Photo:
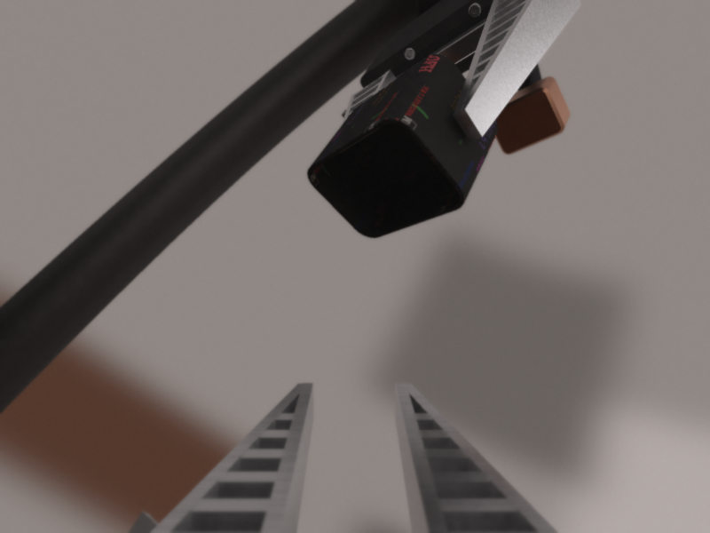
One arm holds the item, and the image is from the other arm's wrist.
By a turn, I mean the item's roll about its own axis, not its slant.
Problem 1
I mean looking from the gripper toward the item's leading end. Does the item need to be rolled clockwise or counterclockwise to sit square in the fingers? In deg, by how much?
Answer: Counterclockwise, 4.3°
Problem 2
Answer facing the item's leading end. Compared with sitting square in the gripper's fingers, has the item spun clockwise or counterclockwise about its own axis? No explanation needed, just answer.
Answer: Counterclockwise
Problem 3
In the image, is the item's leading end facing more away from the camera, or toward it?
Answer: Toward
